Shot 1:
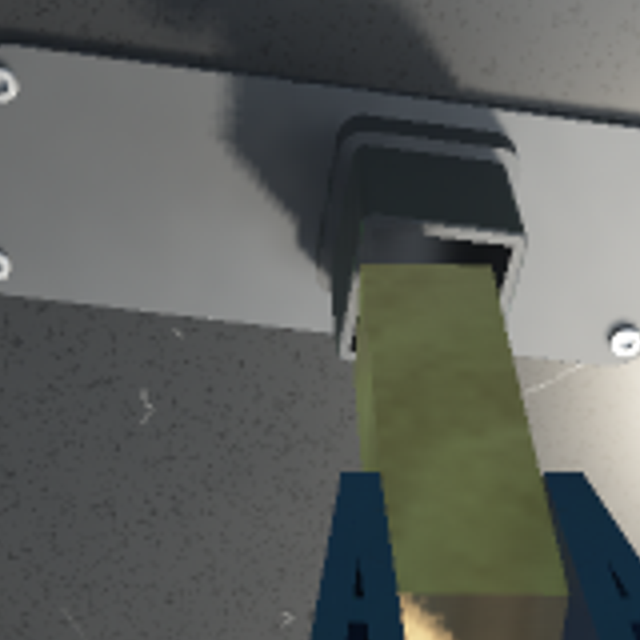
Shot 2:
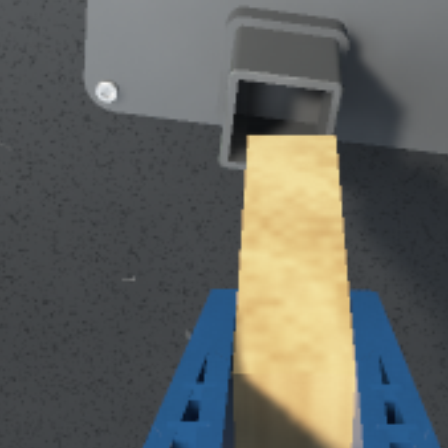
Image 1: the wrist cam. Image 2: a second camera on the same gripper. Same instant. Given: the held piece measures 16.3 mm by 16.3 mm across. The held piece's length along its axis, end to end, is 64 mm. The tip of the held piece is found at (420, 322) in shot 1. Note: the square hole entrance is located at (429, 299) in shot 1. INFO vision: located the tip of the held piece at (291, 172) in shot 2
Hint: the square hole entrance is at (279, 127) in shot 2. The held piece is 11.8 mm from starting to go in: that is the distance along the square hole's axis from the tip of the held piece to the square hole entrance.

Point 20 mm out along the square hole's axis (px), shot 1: (444, 379)
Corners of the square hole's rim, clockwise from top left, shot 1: (375, 228), (513, 246), (481, 366), (349, 350)
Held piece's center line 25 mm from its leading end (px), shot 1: (437, 432)
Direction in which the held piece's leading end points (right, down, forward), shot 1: [0.01, -0.64, 0.77]
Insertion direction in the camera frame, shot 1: [0.00, -0.65, 0.76]
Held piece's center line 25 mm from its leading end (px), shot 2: (292, 250)
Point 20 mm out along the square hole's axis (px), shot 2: (277, 180)
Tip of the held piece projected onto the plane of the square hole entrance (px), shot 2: (292, 142)
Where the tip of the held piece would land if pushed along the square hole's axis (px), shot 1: (413, 277)
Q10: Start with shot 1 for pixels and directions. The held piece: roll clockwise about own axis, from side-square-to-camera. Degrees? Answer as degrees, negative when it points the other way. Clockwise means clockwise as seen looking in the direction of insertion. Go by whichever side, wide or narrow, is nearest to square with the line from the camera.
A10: 12
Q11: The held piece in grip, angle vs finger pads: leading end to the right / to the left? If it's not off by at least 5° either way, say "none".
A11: none
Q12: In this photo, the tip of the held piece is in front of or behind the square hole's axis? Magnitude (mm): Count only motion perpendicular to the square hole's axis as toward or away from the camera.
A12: 3.9 mm in front
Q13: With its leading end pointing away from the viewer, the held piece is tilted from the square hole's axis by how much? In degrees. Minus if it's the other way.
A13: 1
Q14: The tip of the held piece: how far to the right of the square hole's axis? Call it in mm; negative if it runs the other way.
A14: -1.6
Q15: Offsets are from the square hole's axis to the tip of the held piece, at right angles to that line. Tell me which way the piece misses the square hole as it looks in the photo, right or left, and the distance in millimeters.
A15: Left, 1.6 millimeters
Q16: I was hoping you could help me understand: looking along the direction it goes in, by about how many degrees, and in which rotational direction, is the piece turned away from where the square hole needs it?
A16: 8° counterclockwise
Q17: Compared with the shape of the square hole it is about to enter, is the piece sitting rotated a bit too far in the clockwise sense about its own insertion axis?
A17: No
